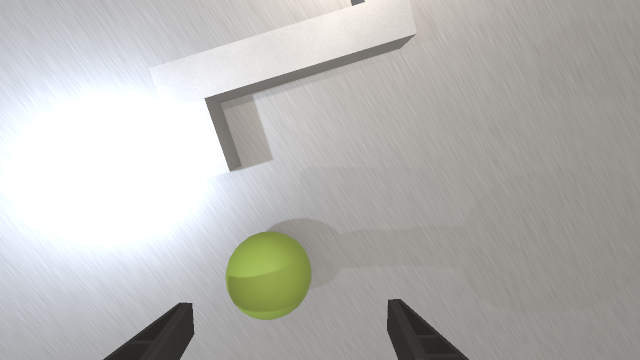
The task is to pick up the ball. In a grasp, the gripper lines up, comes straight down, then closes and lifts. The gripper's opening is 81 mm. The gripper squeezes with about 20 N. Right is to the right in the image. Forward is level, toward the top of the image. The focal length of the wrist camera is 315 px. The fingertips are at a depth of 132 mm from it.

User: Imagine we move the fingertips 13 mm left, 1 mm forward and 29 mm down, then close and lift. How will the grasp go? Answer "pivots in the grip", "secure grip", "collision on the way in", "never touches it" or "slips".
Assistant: secure grip
